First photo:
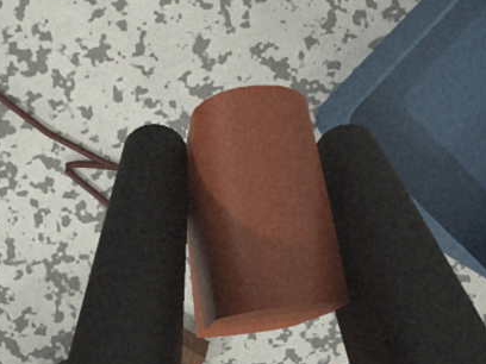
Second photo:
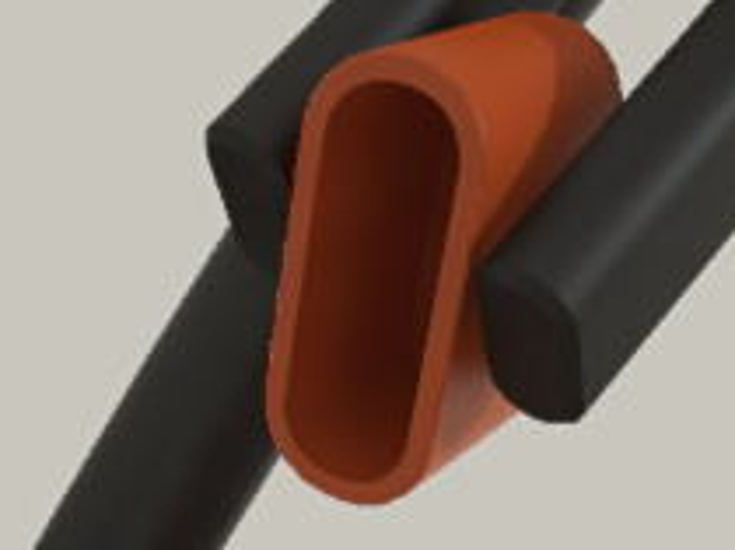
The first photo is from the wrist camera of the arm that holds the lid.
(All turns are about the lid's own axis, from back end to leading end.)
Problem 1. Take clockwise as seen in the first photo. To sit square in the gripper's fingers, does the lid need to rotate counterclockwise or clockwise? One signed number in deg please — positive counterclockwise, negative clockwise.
6
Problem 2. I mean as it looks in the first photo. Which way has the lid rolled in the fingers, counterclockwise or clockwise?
clockwise
